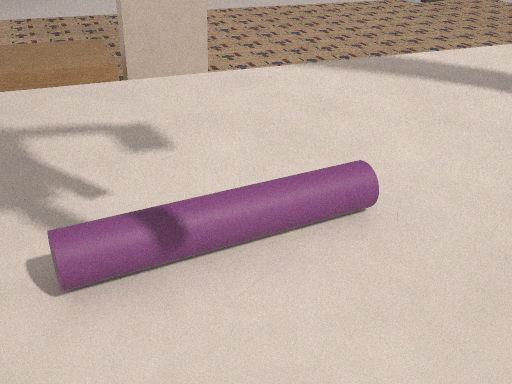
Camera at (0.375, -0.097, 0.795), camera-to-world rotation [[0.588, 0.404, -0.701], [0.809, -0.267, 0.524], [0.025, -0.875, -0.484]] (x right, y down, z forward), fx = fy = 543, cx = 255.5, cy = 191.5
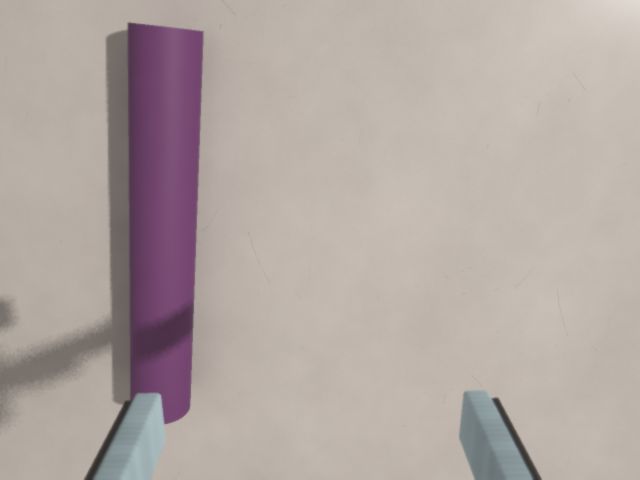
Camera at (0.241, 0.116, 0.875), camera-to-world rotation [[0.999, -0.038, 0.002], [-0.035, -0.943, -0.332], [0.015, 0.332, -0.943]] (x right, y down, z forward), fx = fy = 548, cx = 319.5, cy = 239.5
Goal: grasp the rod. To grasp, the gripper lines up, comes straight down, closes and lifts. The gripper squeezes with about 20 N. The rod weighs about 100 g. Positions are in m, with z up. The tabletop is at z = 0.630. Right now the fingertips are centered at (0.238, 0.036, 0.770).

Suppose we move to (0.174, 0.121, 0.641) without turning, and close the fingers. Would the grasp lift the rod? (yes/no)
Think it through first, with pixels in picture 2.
Open fingertips: (55, 38) and (226, 38)
Their height above the table: 0.011 m
Way in: clear.
The fingers overlap it by 0.018 m from their tips.
Width at the pads: 0.028 m
Once gripped, the pads press on it head-on.
Weight: about 100 g
Center of mass: (163, 239), 0.086 m horizontally from the middle of where it's gripped
The pads can hold that.
Answer: yes
